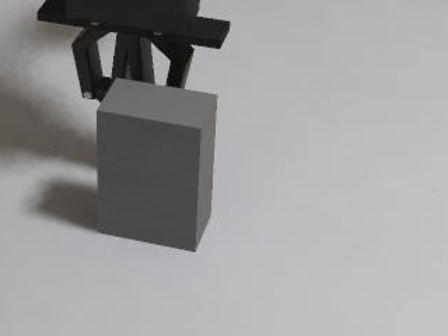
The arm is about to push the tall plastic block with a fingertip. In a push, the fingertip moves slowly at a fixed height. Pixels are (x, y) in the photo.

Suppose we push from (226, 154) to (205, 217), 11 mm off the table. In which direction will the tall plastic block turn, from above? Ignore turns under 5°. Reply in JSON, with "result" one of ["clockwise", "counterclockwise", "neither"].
{"result": "clockwise"}
